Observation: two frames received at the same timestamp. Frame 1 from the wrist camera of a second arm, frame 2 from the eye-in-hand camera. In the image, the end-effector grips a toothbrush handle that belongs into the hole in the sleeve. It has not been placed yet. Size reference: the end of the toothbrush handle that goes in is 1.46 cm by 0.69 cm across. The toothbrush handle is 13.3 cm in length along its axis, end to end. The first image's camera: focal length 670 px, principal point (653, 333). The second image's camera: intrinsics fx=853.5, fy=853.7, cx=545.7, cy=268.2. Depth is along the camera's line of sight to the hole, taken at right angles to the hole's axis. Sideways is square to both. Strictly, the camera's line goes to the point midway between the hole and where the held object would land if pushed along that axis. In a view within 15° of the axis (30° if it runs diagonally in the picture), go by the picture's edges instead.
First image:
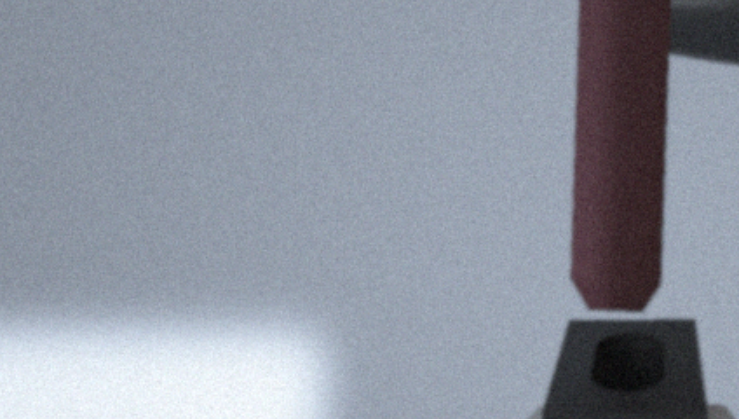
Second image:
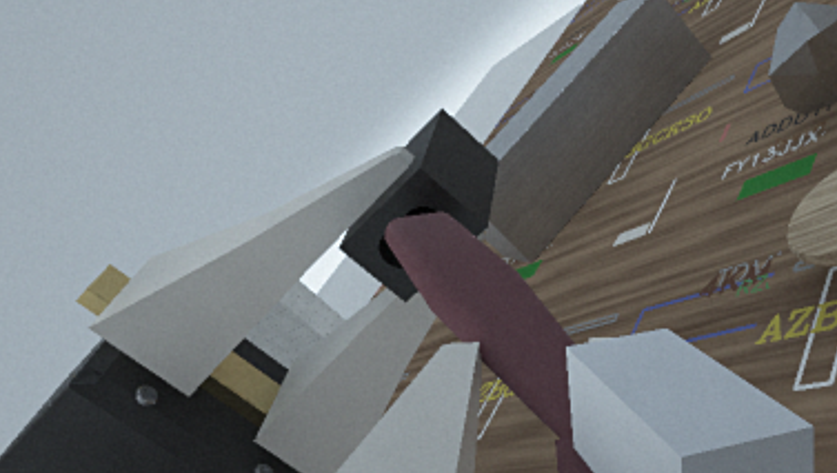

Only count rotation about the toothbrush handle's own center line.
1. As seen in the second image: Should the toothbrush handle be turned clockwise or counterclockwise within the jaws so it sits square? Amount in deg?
clockwise, 2 degrees

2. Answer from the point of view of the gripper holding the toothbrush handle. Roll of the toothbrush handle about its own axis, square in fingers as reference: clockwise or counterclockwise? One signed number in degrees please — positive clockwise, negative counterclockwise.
-2
